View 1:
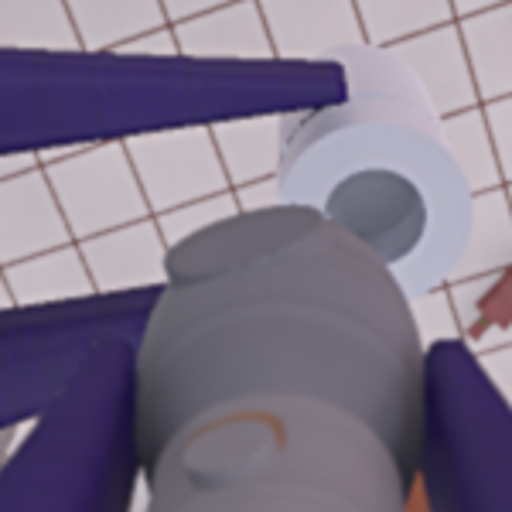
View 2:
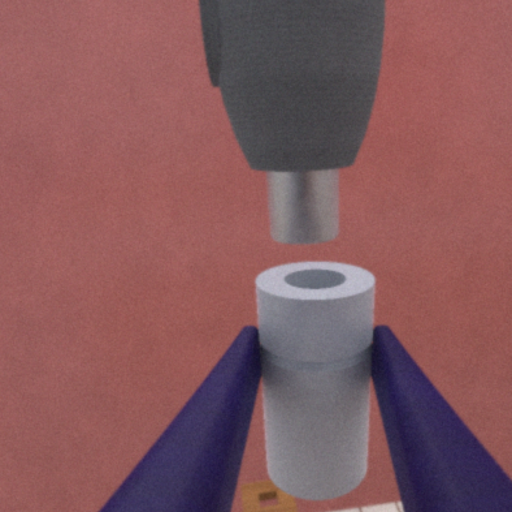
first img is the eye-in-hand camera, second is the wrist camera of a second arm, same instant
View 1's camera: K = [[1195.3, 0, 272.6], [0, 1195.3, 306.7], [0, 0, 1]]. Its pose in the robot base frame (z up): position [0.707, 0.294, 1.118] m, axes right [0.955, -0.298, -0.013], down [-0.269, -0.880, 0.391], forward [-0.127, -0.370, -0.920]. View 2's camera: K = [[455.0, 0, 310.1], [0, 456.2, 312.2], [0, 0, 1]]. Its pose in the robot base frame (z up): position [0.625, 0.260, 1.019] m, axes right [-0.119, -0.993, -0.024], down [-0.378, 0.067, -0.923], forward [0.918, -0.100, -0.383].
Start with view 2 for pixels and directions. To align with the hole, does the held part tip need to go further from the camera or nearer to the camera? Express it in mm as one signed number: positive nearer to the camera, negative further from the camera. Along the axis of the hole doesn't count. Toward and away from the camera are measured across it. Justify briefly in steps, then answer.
View 2: tip at (304, 236), hole at (315, 278)
View 1: tip at (287, 251), hole at (374, 218)
Let g be the gap along the axis, d the offset away from view 2's camera, and s the offset to the right in view 2
s ≈ -1.7 mm
In view 2 it looks 6.6 mm out along the axis: 0.95 g + 0.31 d = 6.6
In view 1 it looks -9.4 mm across the axis (right is positive): 1.0 d - 0.03 s = -9.4
Solving: g = 10.0 mm, d = -9.5 mm
Final answer: -9.5
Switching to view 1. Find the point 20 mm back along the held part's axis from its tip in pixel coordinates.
(284, 329)
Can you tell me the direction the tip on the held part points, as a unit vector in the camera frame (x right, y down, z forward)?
[0.03, -0.38, 0.92]
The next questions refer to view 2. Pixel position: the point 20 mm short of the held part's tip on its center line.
(299, 93)
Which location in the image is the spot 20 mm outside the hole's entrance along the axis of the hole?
(314, 164)
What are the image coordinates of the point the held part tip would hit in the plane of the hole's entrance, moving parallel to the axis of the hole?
(305, 296)
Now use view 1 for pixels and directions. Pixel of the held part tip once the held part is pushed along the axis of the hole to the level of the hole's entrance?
(287, 218)
